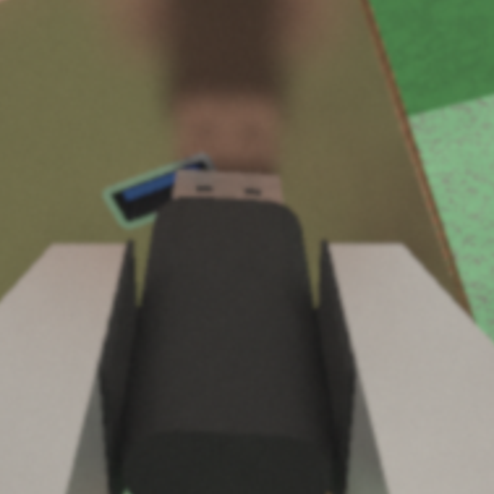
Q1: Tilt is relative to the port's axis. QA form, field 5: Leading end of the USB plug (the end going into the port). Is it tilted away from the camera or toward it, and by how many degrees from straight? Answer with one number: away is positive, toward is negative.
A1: 11°
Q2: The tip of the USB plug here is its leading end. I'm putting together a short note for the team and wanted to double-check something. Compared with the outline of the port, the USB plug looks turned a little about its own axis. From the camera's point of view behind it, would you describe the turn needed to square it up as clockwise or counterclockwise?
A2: Counterclockwise
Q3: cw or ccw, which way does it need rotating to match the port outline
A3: ccw
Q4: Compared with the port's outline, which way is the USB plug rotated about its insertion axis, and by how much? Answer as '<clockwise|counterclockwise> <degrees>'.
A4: clockwise 27
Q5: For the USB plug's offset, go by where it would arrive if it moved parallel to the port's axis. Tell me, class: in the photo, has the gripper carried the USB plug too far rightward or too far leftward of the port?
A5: It has carried it too far rightward.
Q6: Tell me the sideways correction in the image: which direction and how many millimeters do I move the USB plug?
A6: Left, 7.4 mm
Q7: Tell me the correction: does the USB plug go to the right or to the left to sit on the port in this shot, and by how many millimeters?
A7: To the left, 7.4 millimeters
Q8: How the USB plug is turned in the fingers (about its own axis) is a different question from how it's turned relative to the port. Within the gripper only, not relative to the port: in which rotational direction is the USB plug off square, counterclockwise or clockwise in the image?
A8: Clockwise
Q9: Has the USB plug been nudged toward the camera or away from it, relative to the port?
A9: Toward it
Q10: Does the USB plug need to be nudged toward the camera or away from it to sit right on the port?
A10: Away from it
